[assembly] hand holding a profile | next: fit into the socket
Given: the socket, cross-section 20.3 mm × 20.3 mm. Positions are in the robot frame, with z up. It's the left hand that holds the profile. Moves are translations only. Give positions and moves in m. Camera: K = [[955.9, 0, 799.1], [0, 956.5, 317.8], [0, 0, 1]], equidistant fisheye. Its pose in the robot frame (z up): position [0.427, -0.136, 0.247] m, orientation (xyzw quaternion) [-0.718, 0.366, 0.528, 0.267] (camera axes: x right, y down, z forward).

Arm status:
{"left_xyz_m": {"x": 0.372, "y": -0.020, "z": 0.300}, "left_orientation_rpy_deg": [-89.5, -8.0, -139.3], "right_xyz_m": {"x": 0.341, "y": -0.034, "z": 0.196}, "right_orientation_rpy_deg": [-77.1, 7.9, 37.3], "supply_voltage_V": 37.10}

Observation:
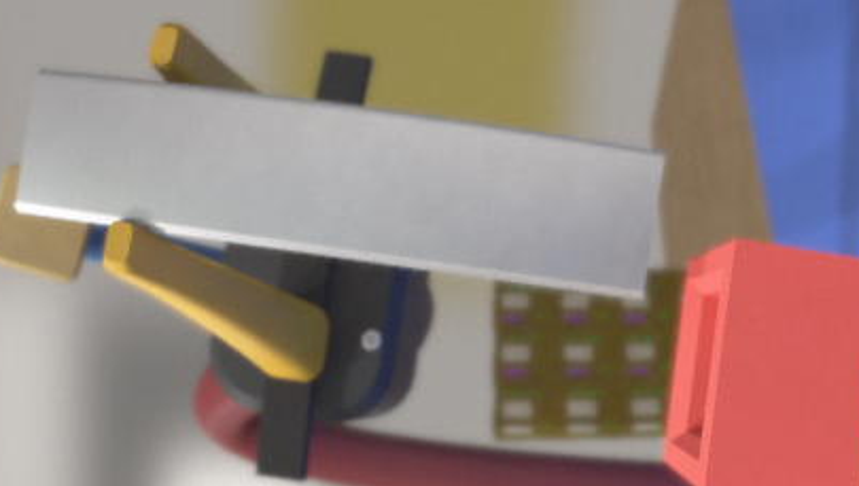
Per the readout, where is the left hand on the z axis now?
0.300 m
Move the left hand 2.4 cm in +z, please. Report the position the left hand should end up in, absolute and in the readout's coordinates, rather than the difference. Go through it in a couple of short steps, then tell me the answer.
Now at {"x": 0.372, "y": -0.020, "z": 0.300}
Move by {"x": 0.000, "y": 0.000, "z": 0.024}
x: 0.372 + 0.000 = 0.372
y: -0.020 + 0.000 = -0.020
z: 0.300 + 0.024 = 0.324
So: {"x": 0.372, "y": -0.020, "z": 0.324}
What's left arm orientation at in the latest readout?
[-89.5, -8.0, -139.3]
